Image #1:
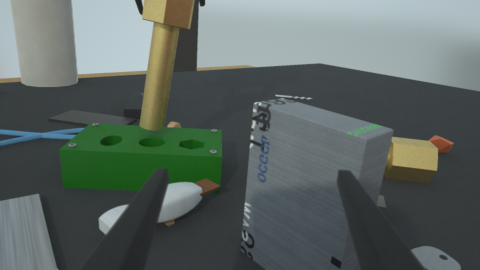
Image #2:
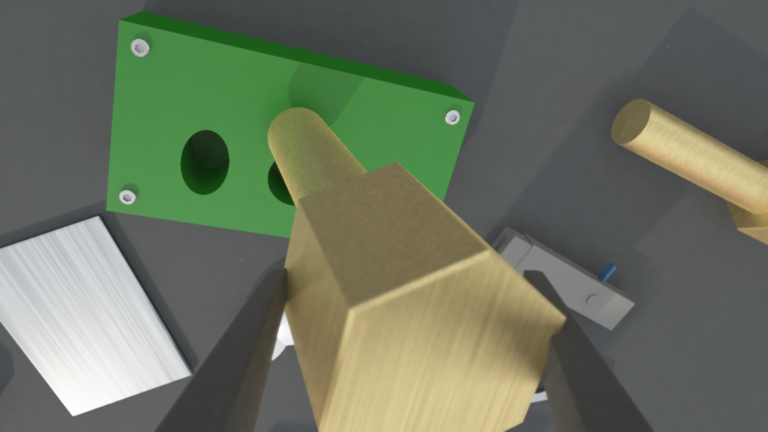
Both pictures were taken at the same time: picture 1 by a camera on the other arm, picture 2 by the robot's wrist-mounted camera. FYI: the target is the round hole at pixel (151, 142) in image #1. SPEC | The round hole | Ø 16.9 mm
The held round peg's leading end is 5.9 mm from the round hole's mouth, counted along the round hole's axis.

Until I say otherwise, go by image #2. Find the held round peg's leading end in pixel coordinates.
x=298, y=137
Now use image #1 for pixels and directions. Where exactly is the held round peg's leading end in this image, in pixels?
x=151, y=126
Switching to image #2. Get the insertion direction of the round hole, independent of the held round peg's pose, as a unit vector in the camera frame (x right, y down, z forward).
[-0.17, -0.42, 0.89]
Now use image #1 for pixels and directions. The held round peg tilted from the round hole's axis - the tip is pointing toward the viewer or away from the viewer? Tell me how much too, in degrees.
Toward, 1°
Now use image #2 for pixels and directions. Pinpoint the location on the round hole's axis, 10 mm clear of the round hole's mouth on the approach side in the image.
x=297, y=192
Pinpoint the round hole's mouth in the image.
x=296, y=179
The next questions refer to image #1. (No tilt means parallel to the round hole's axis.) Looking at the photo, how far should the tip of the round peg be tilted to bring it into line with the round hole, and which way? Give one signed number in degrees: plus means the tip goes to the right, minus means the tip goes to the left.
8°
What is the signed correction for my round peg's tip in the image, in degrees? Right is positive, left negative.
8°
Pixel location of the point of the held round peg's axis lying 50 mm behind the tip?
x=162, y=53
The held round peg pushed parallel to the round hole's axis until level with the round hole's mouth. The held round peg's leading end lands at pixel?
x=151, y=134
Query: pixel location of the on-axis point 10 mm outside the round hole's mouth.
x=151, y=127
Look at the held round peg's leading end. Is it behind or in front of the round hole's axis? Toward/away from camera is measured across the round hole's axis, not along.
Behind
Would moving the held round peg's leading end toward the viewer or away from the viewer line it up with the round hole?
Toward
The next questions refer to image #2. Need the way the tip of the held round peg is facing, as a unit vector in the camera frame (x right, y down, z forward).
[-0.31, -0.40, 0.86]
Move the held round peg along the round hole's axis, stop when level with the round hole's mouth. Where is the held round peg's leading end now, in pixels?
x=297, y=131
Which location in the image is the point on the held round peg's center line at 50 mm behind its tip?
x=343, y=209
